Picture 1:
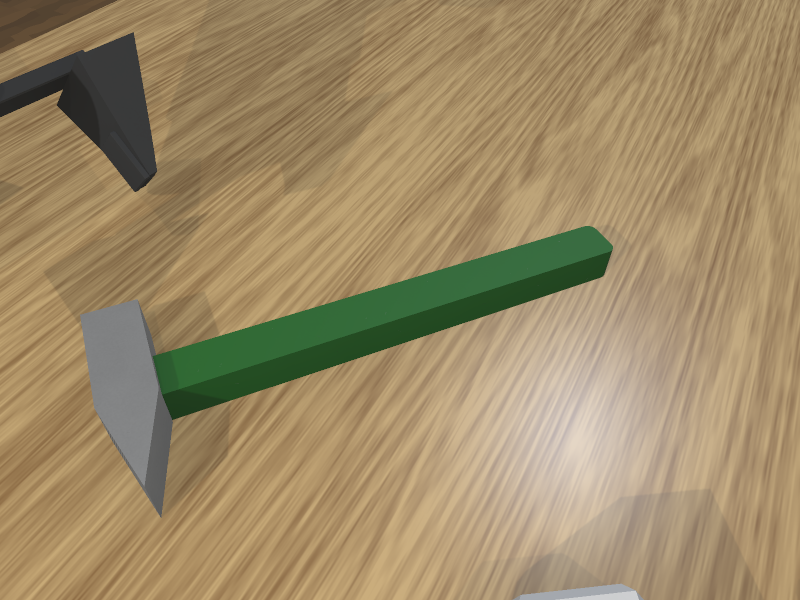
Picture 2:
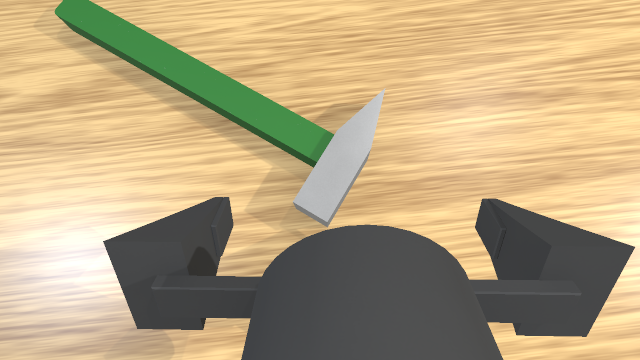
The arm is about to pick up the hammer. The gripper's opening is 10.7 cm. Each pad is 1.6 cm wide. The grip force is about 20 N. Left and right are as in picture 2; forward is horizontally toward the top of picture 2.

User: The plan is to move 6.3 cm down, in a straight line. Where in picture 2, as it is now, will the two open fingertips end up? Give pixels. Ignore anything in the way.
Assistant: [258, 228] and [437, 230]

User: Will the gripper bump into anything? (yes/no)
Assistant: yes

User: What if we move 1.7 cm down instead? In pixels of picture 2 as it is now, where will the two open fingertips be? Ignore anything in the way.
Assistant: [240, 217] and [463, 219]

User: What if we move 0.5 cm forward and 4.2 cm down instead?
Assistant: [251, 215] and [447, 216]

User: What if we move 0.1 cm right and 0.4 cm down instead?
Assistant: [237, 212] and [477, 214]

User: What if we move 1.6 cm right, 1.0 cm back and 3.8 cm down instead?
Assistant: [279, 241] and [483, 243]

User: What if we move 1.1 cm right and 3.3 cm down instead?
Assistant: [269, 221] and [475, 222]

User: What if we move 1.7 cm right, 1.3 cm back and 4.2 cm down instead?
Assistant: [282, 247] and [483, 250]

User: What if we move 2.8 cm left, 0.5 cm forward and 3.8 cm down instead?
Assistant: [198, 214] and [396, 216]
